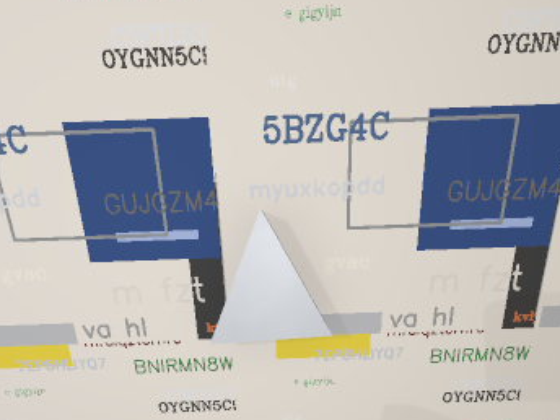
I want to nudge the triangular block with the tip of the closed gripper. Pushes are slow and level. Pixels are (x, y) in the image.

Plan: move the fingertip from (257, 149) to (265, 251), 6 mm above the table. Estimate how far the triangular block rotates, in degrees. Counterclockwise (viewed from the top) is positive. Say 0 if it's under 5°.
0
